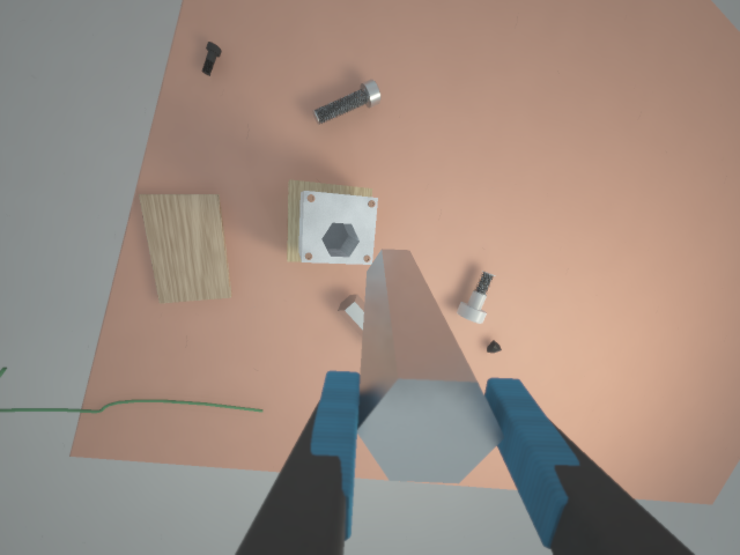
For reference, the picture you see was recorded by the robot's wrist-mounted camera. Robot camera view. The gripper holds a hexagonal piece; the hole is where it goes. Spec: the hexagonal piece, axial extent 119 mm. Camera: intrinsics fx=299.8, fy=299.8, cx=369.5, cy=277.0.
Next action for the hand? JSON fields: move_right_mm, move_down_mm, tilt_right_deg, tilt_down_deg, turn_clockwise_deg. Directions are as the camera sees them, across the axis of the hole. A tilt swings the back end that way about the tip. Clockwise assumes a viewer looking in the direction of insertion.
{"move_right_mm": -15.8, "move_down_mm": -9.0, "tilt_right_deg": 16, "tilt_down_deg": -4, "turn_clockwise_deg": 3}
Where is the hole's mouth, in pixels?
x=341, y=240
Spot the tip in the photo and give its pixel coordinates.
x=393, y=272
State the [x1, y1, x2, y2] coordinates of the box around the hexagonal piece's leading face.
[368, 249, 419, 295]
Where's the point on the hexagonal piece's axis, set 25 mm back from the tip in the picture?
x=397, y=287
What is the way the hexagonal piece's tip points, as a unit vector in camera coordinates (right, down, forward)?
[0.01, -0.31, 0.95]
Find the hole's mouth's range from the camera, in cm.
25.8 cm
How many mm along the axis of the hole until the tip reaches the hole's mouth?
Hard to tell when looking along the axis: about 84 to 111 mm. A look from the side would settle it.
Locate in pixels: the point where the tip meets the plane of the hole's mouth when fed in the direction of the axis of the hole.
x=359, y=250
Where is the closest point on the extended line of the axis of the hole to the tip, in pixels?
x=368, y=258
